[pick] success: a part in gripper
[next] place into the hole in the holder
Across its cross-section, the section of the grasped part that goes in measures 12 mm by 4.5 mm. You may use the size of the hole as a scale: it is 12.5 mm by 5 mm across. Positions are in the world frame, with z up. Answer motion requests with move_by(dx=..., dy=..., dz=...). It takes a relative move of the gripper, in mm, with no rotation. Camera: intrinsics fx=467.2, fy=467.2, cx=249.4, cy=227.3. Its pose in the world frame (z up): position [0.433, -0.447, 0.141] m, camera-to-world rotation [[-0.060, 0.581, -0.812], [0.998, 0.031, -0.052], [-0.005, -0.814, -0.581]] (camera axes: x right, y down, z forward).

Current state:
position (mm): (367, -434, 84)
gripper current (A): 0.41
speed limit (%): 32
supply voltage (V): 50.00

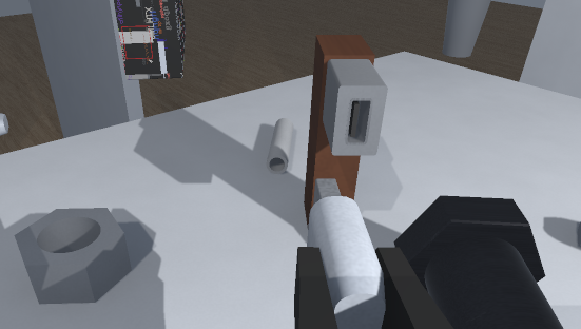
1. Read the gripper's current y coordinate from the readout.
-434 mm

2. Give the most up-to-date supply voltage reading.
50.00 V

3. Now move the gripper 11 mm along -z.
move_by(dx=0, dy=0, dz=-11)

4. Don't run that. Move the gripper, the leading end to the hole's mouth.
move_by(dx=-34, dy=12, dz=5)
